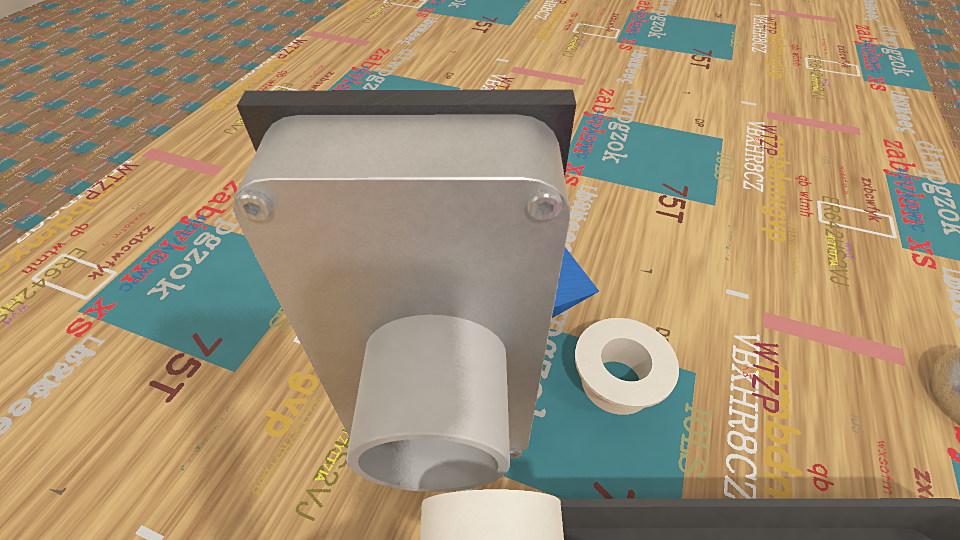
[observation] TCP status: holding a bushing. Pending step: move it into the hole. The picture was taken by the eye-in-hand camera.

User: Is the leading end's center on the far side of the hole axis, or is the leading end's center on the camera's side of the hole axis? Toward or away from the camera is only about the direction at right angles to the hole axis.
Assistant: far side
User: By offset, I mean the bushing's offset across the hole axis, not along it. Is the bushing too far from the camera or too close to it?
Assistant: Too far from the camera, by 3.1 mm.
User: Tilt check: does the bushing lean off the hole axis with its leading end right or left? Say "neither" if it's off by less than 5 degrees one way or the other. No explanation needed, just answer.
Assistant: neither
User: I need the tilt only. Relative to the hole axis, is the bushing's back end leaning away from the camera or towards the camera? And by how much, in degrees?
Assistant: 6 degrees away
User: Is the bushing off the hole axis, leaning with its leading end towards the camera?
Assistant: yes
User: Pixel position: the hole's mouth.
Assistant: (428, 466)
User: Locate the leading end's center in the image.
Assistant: (490, 503)
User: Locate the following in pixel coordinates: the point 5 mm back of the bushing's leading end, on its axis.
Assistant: (491, 527)
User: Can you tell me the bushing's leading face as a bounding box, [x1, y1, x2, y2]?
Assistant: [421, 489, 560, 514]
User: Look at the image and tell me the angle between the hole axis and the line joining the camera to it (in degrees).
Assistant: 71
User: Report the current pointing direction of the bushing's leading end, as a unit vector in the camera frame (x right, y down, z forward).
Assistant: [-0.01, -0.83, 0.56]
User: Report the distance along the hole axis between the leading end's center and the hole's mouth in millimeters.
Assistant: 7.0 mm
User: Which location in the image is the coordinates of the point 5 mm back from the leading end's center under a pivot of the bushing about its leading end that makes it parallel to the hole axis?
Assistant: (491, 527)
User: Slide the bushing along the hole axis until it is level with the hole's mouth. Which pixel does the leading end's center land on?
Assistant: (490, 472)
